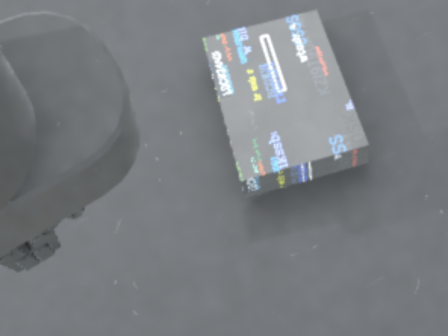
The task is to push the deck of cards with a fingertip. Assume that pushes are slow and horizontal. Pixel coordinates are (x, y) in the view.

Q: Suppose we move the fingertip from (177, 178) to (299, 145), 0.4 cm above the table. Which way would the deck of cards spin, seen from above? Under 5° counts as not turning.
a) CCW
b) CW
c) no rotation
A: a
